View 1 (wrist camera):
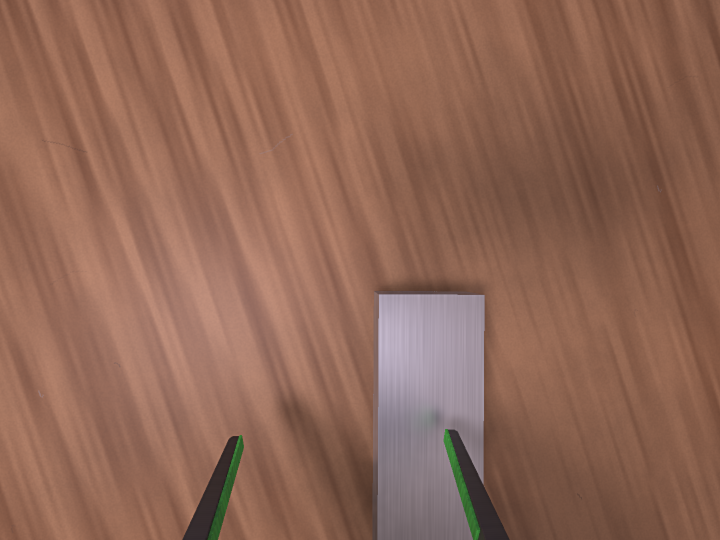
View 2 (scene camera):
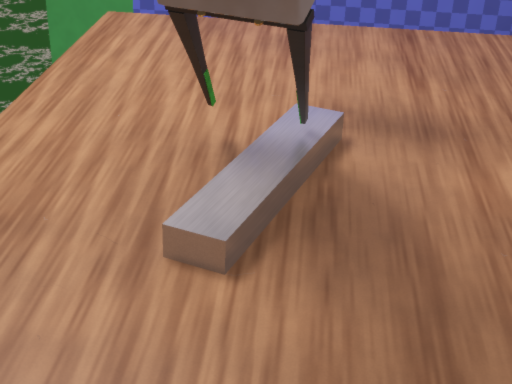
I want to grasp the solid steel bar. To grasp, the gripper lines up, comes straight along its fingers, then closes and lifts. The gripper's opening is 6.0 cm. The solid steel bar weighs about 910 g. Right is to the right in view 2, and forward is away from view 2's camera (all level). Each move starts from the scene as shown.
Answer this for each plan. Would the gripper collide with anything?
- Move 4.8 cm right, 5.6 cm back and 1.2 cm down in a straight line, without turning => Yes.
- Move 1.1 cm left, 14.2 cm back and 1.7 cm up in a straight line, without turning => No.
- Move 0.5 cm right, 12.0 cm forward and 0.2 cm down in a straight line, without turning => No.
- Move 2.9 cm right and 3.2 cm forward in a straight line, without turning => No.
